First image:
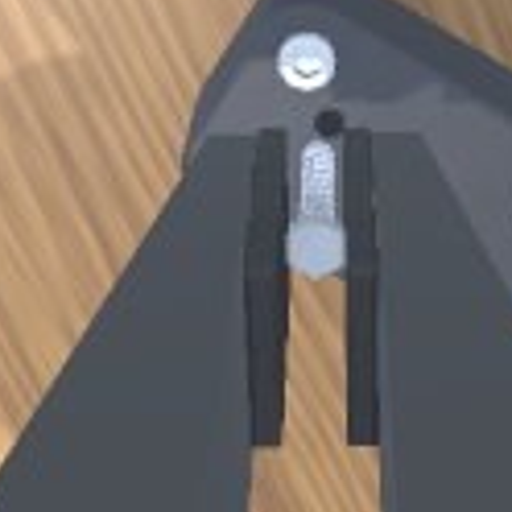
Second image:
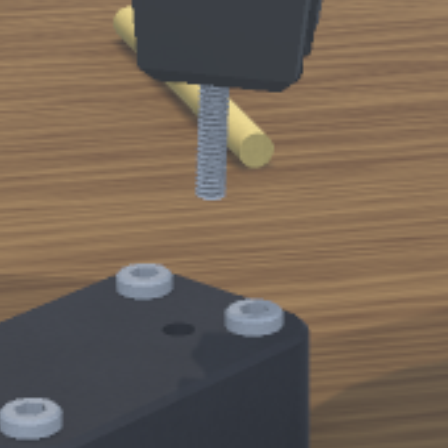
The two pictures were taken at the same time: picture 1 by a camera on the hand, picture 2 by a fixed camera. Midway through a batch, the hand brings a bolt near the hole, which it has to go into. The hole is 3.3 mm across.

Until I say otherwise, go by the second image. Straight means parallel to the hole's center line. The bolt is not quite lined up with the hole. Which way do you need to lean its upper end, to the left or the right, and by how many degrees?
To the left, 3°

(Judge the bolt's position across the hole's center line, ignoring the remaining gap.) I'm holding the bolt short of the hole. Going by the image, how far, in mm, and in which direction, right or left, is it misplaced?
3.3 mm, right

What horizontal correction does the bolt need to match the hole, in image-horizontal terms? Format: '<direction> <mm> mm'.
left 3.3 mm

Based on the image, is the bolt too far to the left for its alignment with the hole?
No
